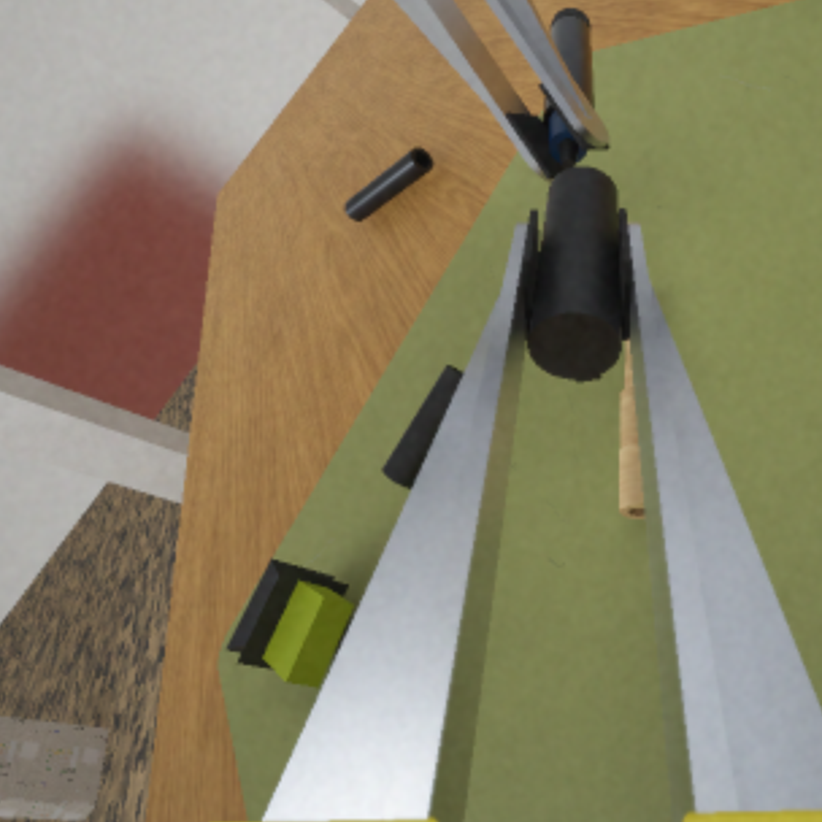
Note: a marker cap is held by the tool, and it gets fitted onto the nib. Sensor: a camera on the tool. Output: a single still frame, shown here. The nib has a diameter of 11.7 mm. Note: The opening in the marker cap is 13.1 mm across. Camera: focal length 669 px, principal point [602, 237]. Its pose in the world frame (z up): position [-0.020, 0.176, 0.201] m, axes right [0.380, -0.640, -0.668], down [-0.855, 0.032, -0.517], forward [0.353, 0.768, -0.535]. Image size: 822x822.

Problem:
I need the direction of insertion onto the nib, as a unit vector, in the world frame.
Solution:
[0.77, 0.63, -0.12]

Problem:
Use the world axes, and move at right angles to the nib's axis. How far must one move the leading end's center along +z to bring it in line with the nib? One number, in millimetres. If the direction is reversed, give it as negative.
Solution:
1.7

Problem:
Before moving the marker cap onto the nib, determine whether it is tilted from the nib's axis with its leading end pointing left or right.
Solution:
Right

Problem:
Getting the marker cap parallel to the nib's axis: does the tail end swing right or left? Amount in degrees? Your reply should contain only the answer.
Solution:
2° right

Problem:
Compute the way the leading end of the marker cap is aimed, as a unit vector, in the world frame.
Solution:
[0.79, 0.60, -0.13]

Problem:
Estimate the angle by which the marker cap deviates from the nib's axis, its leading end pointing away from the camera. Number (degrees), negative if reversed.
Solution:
-1

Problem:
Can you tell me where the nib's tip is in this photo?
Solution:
[568, 165]

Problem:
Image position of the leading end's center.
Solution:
[583, 195]

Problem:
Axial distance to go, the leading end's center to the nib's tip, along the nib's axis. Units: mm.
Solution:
17.2 mm

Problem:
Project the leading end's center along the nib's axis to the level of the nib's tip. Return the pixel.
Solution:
[582, 161]
